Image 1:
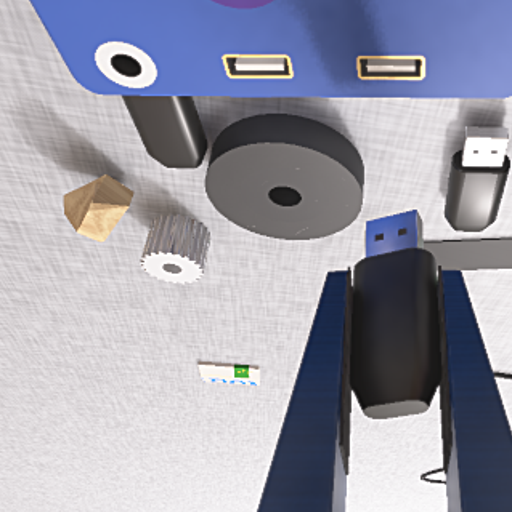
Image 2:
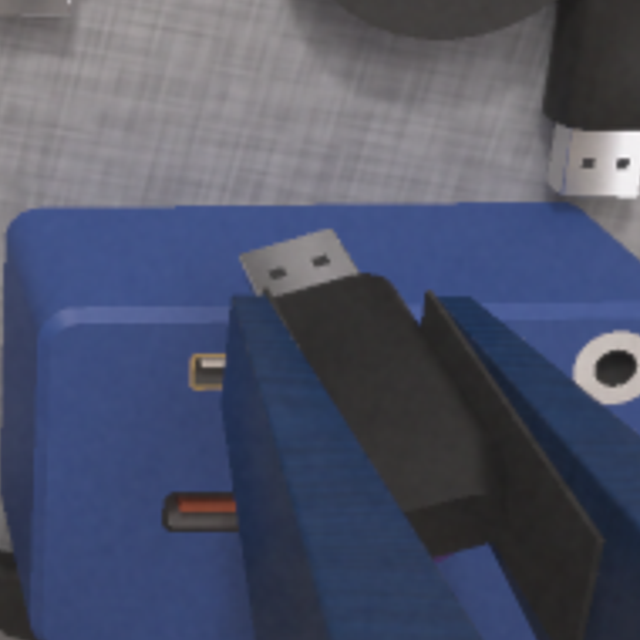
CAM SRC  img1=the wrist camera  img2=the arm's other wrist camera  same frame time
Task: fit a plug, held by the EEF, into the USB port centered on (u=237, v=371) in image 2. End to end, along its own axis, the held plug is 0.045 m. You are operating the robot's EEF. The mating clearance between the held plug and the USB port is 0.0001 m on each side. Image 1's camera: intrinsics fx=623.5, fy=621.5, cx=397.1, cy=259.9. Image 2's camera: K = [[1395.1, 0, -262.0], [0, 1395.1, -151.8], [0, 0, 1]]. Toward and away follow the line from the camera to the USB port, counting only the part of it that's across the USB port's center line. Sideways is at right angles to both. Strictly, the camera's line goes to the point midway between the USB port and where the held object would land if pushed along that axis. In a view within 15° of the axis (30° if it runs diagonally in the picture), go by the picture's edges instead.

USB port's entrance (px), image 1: (390, 67)
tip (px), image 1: (394, 220)
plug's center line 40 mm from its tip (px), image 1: (395, 385)
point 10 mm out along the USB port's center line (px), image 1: (389, 103)
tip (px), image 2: (288, 254)
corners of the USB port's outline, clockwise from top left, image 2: (195, 356), (281, 356), (279, 385), (193, 386)
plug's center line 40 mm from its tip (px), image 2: (420, 492)
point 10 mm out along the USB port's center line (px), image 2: (261, 415)
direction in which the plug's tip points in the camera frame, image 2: [0.05, -0.31, 0.95]
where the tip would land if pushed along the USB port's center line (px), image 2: (243, 190)
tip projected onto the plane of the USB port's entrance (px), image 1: (395, 162)
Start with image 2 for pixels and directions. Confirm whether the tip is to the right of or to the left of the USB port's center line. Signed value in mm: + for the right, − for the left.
+13.8
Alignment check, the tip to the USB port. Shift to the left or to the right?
left
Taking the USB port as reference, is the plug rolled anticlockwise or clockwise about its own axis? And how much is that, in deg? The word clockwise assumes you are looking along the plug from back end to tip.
anticlockwise, 20°
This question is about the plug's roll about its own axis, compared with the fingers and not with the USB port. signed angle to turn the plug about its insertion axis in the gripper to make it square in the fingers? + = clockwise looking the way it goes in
+20°
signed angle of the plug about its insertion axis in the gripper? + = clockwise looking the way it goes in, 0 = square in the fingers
-20°
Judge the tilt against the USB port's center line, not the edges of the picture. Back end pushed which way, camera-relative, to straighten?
Toward the camera.
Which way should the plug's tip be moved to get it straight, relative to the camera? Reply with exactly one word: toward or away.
away
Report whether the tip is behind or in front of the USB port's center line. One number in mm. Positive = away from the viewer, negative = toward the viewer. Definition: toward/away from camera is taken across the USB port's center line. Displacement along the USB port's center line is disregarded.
-24.7
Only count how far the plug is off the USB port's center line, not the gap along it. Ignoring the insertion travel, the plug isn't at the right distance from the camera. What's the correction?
Move it farther from the camera.
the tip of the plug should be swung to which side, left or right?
left
